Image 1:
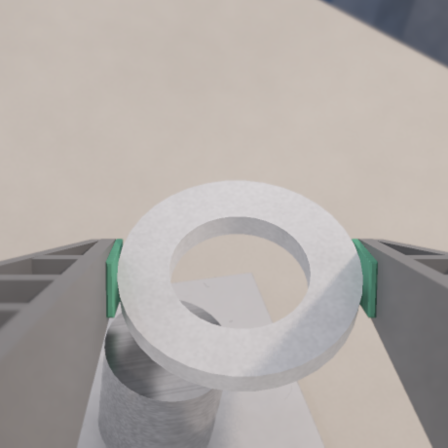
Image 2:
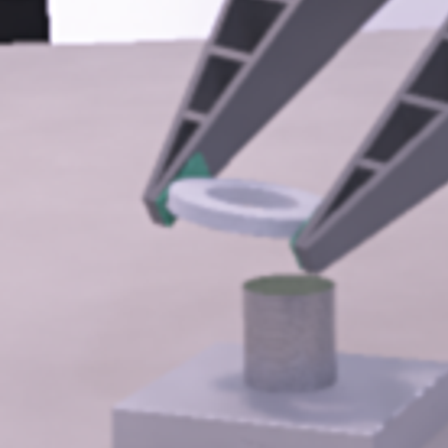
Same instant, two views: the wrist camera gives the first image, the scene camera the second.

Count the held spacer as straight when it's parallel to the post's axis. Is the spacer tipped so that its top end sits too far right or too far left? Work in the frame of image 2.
right
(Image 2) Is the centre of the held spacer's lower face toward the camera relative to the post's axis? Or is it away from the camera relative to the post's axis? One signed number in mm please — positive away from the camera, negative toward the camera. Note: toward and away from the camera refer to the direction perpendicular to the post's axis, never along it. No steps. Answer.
5
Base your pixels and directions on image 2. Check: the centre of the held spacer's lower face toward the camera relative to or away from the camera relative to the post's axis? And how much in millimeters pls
5 mm away
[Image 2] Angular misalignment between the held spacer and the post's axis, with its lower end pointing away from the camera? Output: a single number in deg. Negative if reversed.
1
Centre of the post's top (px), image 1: (168, 347)
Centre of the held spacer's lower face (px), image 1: (238, 287)
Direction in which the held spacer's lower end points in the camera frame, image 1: [0.00, 0.67, 0.75]
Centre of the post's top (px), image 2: (288, 284)
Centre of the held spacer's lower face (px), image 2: (249, 216)
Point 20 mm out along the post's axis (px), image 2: (287, 197)
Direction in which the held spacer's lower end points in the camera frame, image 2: [-0.13, 0.99, 0.11]
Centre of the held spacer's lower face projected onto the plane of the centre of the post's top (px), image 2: (250, 280)
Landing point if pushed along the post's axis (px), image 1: (225, 343)
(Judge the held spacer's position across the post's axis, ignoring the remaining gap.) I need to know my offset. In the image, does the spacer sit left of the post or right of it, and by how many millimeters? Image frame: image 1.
Right of it, 9 mm
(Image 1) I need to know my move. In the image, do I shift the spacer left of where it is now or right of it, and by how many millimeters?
Left of it, 9 mm
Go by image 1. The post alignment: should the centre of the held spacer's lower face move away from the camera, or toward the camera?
Toward
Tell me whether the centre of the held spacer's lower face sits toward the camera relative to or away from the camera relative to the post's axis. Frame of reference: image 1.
Away
